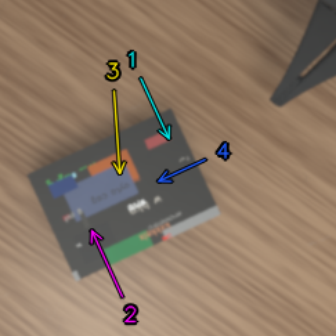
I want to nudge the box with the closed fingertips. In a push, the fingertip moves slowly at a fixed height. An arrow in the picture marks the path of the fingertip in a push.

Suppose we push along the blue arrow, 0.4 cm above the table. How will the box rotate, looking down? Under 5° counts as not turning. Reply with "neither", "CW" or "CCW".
neither
